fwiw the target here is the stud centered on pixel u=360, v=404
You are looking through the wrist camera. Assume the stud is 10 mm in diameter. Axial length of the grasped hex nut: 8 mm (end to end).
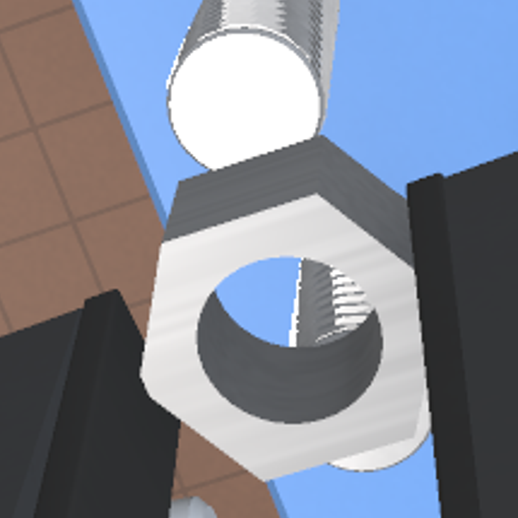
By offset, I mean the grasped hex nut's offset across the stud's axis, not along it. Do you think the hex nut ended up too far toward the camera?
Yes
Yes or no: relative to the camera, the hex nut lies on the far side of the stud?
No
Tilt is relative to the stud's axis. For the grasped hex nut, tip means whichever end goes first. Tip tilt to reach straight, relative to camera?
4° away from the camera.
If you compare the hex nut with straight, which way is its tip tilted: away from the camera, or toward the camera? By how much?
Toward the camera, 4 degrees
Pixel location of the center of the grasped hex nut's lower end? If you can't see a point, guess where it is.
(297, 270)
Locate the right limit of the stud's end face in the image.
(437, 411)
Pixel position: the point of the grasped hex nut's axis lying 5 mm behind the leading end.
(292, 310)
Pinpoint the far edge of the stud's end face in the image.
(354, 473)
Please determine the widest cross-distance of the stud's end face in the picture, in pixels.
154 px
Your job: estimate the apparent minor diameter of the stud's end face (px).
140 px
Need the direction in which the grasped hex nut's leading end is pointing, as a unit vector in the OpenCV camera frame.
[0.06, -0.27, 0.96]
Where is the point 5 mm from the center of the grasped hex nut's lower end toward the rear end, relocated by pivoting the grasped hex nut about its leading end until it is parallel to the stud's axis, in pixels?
(292, 304)
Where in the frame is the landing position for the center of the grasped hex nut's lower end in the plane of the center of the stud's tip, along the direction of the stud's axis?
(298, 265)
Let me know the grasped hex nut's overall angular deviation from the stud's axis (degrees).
4°
